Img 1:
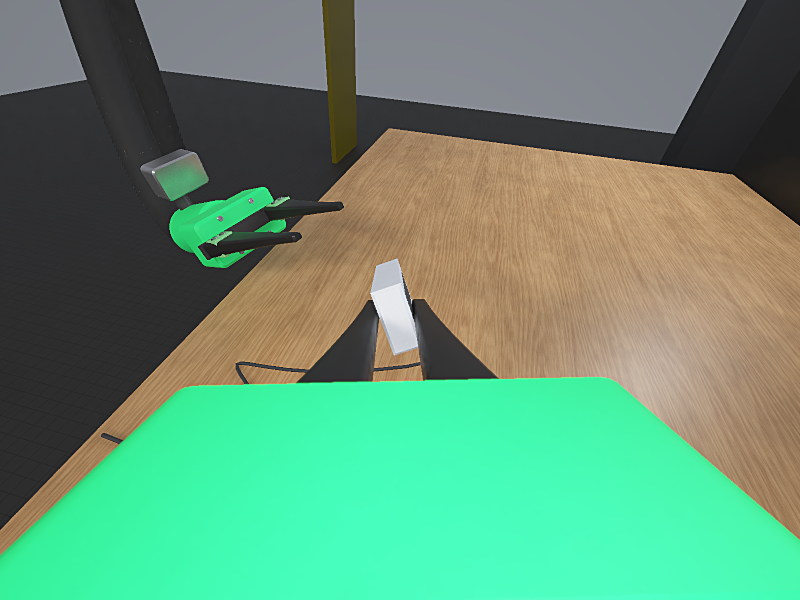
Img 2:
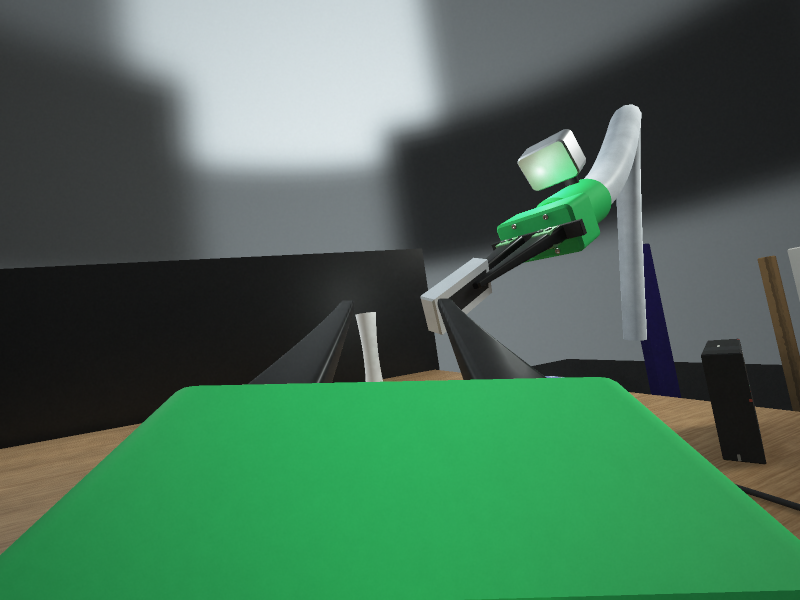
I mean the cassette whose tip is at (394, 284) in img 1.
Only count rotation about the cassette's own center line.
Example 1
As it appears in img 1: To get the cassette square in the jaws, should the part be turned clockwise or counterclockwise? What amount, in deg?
18° clockwise

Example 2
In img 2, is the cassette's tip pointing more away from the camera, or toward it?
Toward
